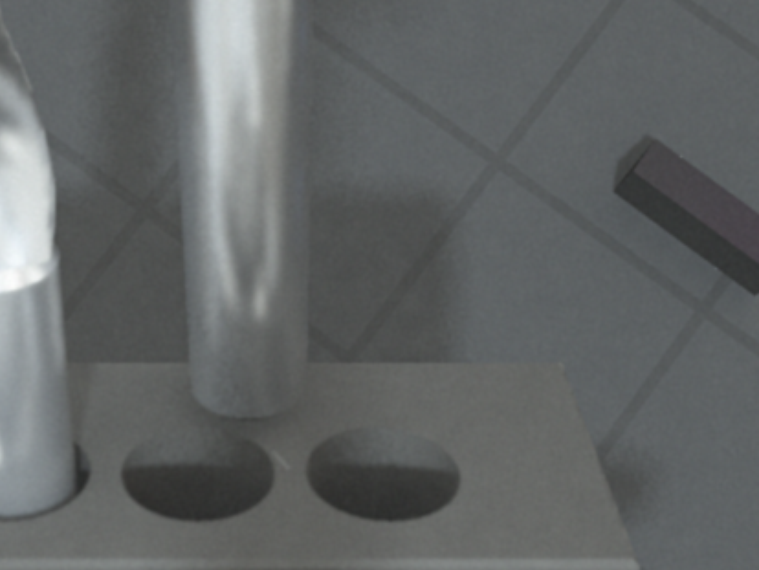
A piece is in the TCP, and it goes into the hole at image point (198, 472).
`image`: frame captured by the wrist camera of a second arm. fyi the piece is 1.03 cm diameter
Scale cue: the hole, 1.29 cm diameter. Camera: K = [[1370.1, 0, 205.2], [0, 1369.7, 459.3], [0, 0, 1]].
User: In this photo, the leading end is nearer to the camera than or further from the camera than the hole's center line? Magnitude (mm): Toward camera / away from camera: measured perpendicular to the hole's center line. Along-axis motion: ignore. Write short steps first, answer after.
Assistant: Leading end at (248, 391), hole at (198, 472)
Gap along the axis ≈ 1.5 mm
Pushed straight in, it lands at (248, 405)
Its miss has a component of 67.9 px further from the camera
Scale that way ≈ 6.83 px/mm
Offset = 67.9 / 6.83 = 9.9 mm
So: 9.9 mm further

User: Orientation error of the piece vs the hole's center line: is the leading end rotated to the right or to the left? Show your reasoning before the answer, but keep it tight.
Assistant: Leading end at (248, 391)
30 mm back along its center line: (242, 71)
If it were straight, that would be at (256, 62)
The difference has a component of 13.9 px to the left
At about 13.33 px/mm, that's 13.9 / 13.33 = 1.0 mm
Its rear end leans asin(1.0 / 30) = 2° that way, so its leading end points to the right
So: Right

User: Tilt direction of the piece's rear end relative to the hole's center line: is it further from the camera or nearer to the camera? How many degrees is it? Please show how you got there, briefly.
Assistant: Leading end at (248, 391)
30 mm back along its center line: (242, 71)
If it were straight, that would be at (256, 62)
The difference has a component of 8.3 px nearer to the camera
At about 5.0 px/mm, that's 8.3 / 5.0 = 1.7 mm
Its rear end leans asin(1.7 / 30) = 3° that way, so its leading end points further from the camera
So: 3 deg nearer

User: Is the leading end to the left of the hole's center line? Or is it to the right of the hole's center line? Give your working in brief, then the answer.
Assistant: Leading end at (248, 391), hole at (198, 472)
Gap along the axis ≈ 1.5 mm
Pushed straight in, it lands at (248, 405)
Its miss has a component of 49.6 px to the right
Scale that way ≈ 11.56 px/mm
Offset = 49.6 / 11.56 = 4.3 mm
So: Right

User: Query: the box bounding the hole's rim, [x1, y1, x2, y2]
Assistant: [121, 428, 274, 521]

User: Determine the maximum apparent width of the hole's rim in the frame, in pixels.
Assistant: 154

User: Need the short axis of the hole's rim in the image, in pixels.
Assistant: 94

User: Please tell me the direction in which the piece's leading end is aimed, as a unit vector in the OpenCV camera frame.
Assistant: [0.04, 0.76, 0.65]
